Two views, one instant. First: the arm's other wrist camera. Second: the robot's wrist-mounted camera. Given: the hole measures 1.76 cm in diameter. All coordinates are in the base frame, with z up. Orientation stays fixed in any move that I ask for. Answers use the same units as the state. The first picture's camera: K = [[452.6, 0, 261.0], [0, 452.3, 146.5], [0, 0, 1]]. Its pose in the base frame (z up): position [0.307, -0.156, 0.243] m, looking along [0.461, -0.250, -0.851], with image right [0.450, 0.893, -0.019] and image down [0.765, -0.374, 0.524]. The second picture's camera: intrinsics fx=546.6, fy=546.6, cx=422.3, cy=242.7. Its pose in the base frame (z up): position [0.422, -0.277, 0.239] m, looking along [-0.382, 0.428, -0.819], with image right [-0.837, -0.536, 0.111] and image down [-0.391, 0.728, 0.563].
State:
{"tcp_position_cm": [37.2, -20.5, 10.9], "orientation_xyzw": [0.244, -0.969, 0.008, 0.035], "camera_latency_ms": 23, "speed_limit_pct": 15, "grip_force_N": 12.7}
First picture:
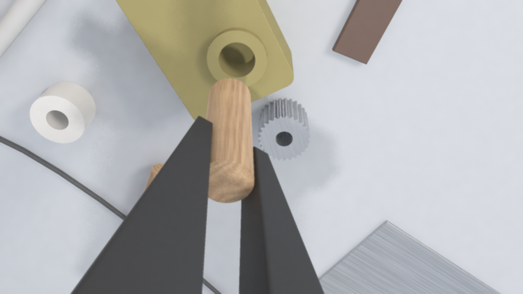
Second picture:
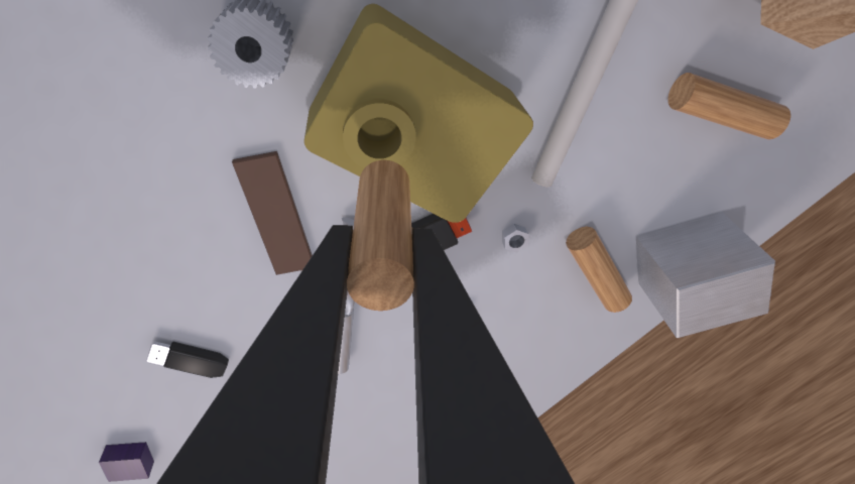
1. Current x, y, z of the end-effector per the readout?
[37.2, -20.5, 10.9]

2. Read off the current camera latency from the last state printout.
23 ms

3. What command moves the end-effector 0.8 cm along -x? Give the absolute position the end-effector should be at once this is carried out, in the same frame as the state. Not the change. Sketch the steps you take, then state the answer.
Now at [37.2, -20.5, 10.9]
Move by [-0.8, 0.0, 0.0]
x: 37.2 - 0.8 = 36.4
y: -20.5 + 0.0 = -20.5
z: 10.9 + 0.0 = 10.9
Answer: [36.4, -20.5, 10.9]
